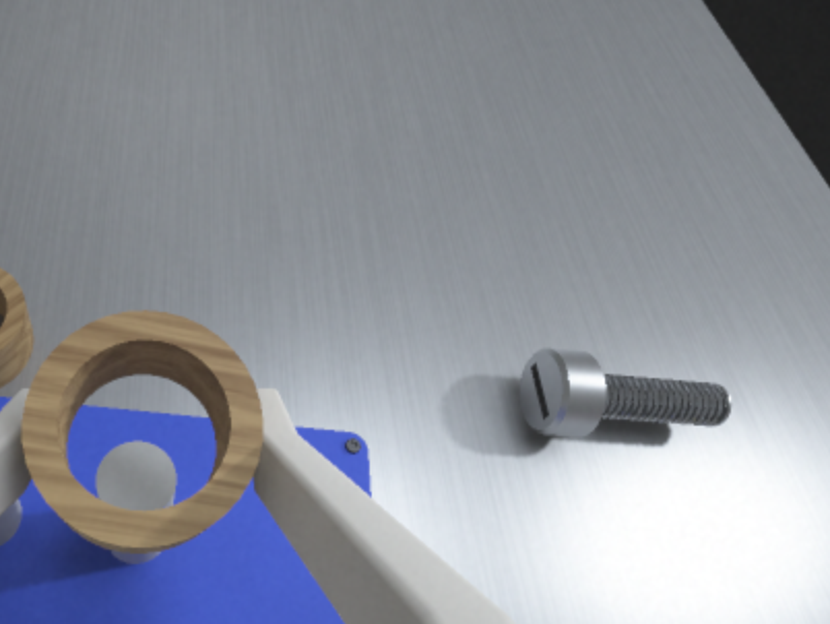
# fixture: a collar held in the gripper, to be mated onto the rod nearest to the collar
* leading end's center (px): (142, 445)
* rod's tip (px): (136, 479)
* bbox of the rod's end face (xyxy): [95, 441, 176, 519]
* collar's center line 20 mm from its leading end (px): (145, 423)
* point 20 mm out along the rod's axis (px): (136, 448)
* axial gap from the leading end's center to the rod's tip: 2.80 cm
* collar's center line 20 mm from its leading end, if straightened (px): (143, 403)
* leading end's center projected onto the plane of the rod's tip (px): (141, 489)
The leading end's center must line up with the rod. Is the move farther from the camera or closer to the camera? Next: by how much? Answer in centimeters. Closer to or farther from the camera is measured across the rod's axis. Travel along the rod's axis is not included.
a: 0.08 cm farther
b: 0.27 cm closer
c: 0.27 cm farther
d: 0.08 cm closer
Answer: c
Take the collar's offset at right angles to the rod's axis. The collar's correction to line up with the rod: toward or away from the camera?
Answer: Away
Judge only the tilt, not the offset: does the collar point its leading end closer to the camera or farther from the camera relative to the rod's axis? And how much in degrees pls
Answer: farther, 11°
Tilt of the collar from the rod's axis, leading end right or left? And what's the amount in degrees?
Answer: left, 1°
